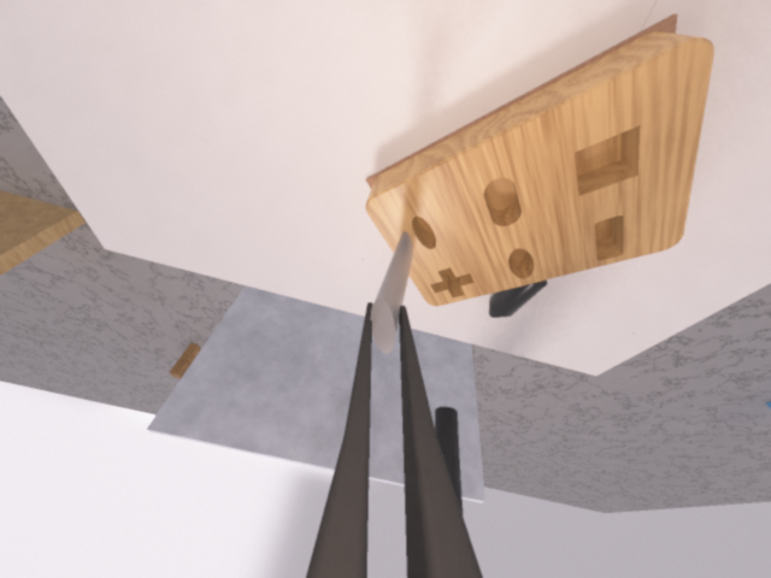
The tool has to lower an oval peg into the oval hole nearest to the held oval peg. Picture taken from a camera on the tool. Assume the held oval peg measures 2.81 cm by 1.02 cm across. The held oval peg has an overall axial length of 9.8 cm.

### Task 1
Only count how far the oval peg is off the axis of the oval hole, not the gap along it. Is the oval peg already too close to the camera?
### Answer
No

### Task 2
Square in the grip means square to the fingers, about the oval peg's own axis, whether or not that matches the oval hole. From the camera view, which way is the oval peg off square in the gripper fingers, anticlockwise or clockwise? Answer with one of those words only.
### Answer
anticlockwise

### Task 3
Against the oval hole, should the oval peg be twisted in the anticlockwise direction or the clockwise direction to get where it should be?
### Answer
anticlockwise

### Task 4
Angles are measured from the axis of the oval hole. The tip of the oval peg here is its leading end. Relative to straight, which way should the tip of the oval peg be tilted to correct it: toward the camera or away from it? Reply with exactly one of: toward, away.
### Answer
toward

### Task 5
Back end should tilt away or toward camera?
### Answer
away

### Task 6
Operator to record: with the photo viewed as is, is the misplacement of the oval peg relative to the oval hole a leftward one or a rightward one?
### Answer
Leftward
